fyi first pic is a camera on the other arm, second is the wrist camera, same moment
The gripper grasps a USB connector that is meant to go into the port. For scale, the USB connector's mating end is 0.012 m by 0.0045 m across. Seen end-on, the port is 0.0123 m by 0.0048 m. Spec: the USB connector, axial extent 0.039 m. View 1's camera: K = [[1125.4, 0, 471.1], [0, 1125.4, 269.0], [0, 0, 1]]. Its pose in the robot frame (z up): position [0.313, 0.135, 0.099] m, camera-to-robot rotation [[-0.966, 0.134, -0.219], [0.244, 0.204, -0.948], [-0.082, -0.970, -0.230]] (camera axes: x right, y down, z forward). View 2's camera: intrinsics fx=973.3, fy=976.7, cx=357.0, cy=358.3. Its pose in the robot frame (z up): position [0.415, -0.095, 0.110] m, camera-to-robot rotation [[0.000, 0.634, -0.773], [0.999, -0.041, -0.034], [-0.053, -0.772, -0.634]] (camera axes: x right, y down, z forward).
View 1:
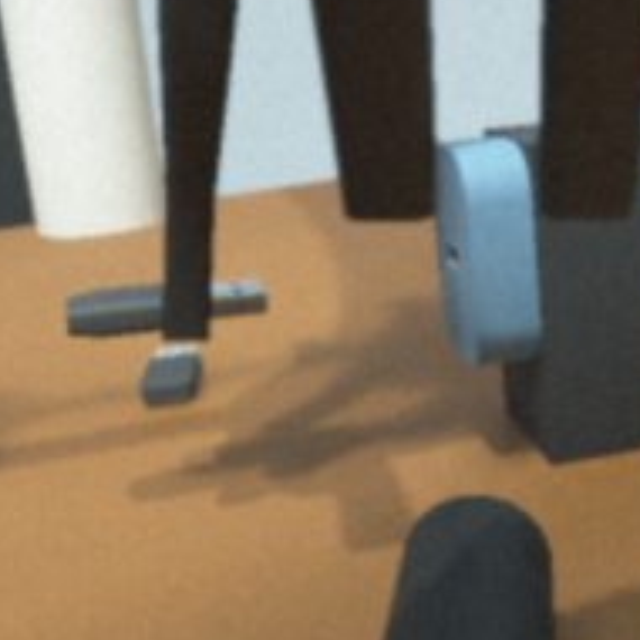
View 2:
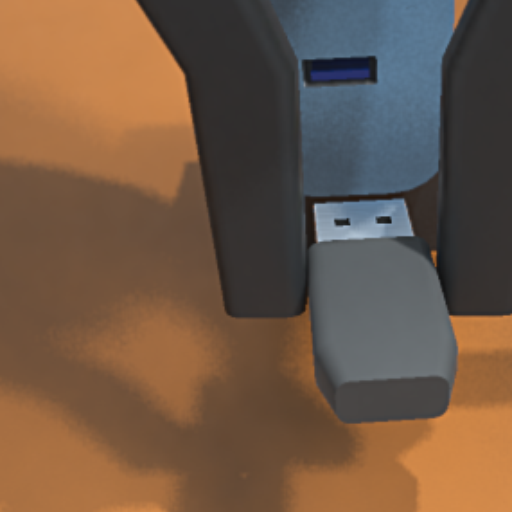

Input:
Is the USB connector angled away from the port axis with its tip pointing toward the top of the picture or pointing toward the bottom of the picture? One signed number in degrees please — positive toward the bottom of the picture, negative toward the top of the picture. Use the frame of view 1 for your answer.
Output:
2
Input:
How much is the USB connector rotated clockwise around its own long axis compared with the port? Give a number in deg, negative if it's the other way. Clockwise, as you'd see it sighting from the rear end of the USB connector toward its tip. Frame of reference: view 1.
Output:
2
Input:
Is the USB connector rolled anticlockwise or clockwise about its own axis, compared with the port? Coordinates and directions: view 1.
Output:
clockwise
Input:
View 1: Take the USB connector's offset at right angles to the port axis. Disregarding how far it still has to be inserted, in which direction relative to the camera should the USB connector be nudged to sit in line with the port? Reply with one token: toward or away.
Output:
away
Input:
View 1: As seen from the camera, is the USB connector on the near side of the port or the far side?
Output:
near
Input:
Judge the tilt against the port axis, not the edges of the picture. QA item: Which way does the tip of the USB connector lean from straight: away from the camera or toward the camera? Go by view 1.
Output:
The tip leans 6° away from the camera.
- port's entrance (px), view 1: (452, 256)
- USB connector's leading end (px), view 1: (263, 295)
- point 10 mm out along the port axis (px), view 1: (407, 262)
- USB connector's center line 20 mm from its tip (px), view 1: (165, 306)
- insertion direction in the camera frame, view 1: [0.97, -0.13, 0.22]
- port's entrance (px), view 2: (339, 72)
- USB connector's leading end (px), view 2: (359, 216)
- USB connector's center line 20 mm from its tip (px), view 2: (374, 297)
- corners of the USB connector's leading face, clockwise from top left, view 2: (313, 203), (404, 198), (404, 228), (314, 233)
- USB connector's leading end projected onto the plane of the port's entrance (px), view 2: (359, 83)
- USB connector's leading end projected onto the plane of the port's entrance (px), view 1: (456, 269)
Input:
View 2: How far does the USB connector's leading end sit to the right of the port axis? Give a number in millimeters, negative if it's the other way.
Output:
3.2
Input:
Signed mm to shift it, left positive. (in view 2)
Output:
3.2 mm
